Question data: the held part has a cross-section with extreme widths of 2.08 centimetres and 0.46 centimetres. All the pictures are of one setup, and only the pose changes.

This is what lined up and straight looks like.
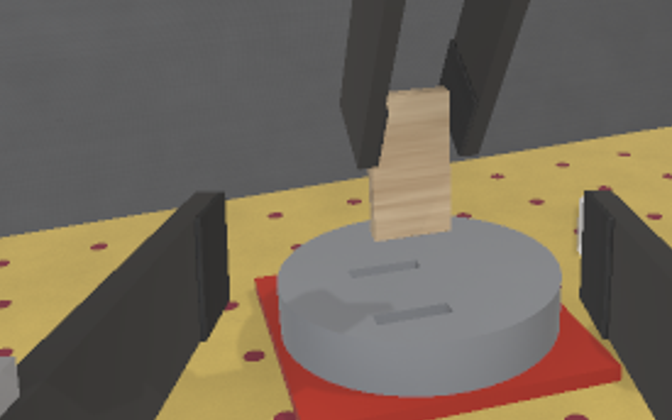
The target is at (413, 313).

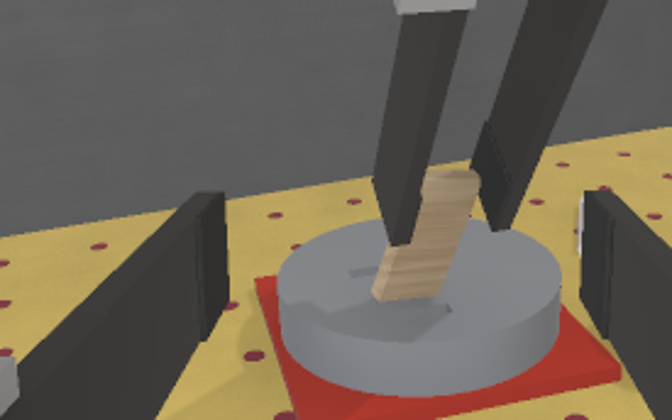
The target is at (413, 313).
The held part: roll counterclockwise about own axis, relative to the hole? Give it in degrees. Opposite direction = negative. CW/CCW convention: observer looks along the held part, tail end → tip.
18
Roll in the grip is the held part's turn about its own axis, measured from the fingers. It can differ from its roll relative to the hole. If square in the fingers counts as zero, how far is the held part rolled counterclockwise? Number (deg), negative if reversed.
16
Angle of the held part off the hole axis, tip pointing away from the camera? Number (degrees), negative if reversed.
4
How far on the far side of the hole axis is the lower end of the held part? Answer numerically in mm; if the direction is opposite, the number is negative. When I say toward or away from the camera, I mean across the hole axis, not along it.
3.9
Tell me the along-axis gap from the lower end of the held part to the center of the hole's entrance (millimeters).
4.2 mm

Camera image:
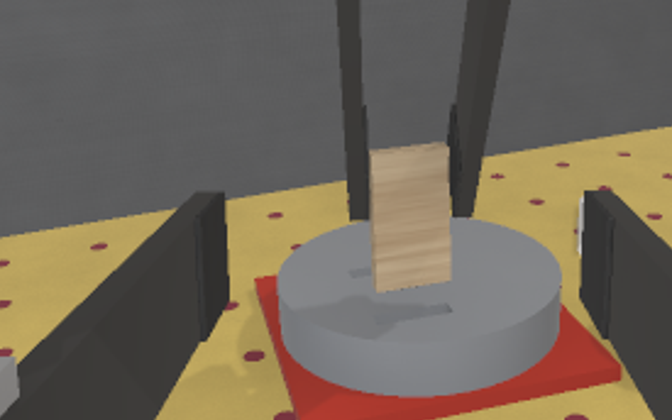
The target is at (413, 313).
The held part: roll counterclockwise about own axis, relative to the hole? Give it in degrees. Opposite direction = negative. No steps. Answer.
0
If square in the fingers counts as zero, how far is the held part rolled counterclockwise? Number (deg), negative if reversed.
13
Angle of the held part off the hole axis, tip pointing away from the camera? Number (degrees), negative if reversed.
0
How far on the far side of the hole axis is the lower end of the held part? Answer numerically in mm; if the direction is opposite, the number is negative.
-0.2
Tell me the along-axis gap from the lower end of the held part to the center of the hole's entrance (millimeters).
9.5 mm

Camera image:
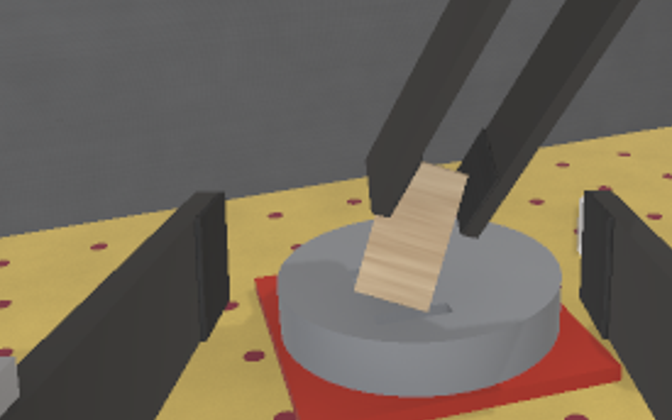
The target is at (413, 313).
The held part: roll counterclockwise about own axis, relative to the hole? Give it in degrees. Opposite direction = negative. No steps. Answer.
-22
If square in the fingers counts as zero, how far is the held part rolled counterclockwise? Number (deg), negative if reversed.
-22
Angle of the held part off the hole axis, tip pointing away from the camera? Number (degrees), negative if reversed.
-16
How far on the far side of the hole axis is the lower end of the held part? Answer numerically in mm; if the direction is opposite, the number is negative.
-1.4
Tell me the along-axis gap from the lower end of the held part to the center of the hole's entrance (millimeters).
5.3 mm

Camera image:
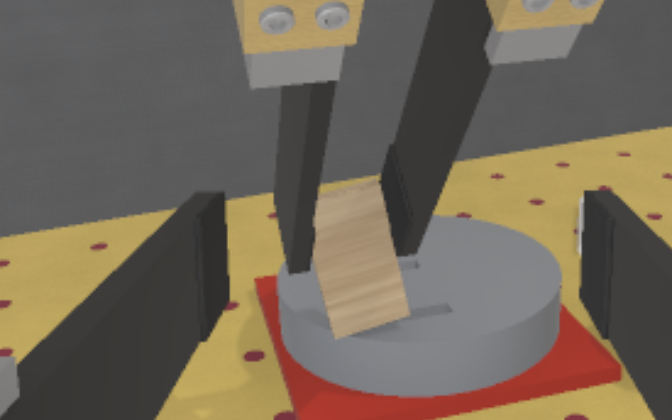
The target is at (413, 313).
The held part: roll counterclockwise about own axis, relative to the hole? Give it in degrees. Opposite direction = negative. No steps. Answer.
-1
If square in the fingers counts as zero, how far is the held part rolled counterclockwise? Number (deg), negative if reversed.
-2
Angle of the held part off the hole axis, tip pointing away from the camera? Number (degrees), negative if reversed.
0
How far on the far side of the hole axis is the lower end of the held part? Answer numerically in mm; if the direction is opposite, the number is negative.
-8.5
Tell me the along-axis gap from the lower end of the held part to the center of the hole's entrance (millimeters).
2.2 mm

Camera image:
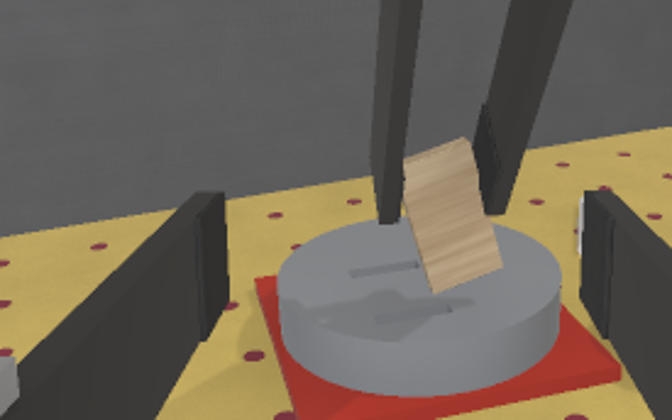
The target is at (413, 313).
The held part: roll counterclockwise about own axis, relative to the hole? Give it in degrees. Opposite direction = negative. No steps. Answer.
-1
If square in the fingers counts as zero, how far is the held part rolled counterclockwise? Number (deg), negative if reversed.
7
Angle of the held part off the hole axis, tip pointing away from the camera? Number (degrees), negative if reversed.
3
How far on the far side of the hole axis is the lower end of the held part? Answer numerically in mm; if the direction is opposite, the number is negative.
3.7
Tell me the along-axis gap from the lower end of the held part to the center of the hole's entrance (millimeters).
9.1 mm

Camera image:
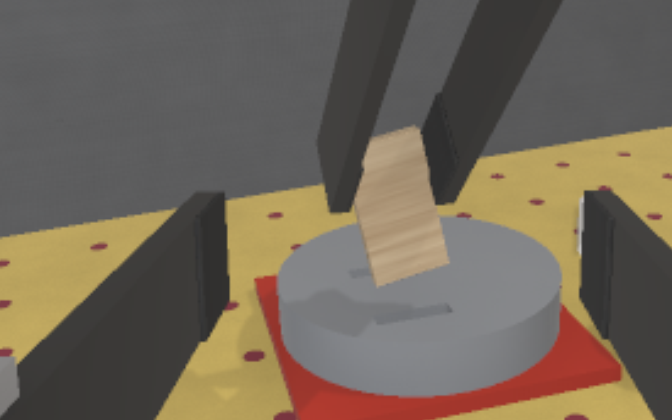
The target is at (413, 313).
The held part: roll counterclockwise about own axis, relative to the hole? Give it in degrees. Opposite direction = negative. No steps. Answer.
0
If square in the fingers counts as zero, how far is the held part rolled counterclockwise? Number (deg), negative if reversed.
-1
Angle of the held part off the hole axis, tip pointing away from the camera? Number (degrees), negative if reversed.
-3
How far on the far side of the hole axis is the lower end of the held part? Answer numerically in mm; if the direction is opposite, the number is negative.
-0.2
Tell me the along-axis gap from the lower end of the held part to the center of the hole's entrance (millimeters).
12.9 mm

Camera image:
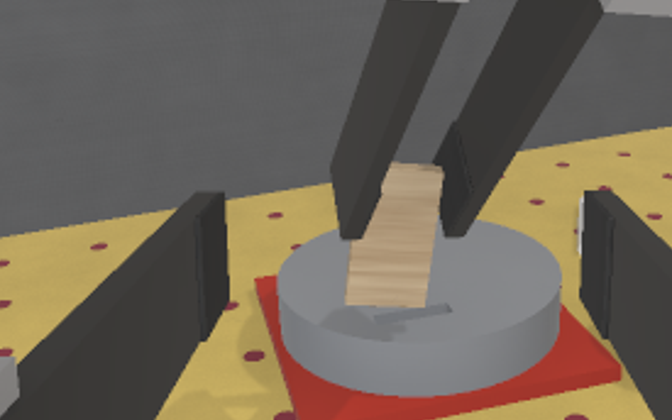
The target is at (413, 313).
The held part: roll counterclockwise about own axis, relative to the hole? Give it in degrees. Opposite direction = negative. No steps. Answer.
-10
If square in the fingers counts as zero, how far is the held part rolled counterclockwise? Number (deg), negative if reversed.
-10
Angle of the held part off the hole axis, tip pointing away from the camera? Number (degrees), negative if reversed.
1
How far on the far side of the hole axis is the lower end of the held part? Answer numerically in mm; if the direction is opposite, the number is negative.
-9.1
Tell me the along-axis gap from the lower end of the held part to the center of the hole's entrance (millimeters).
8.8 mm
